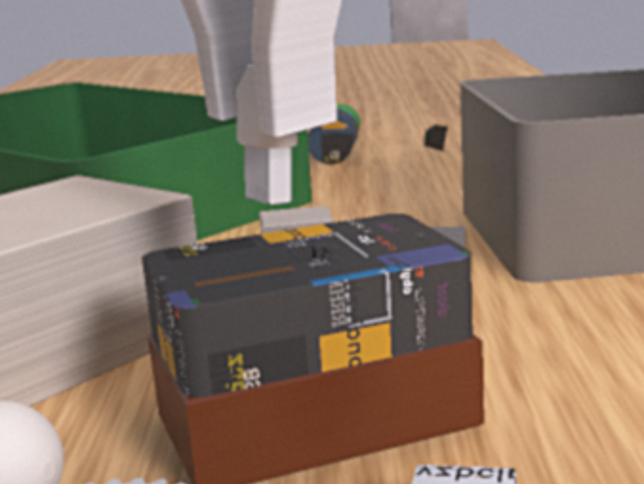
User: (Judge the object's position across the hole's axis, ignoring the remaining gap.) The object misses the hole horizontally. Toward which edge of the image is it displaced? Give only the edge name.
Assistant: left
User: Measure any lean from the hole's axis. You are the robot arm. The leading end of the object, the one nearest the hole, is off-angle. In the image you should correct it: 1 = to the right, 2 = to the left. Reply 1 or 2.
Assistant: 1
